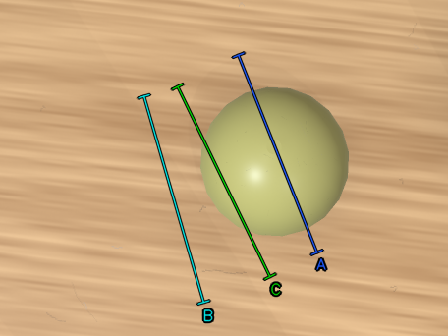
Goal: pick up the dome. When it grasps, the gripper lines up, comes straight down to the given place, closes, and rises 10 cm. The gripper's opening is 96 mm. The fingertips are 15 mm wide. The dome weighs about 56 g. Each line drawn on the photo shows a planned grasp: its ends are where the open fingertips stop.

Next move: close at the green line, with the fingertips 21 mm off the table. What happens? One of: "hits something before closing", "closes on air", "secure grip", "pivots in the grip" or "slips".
slips
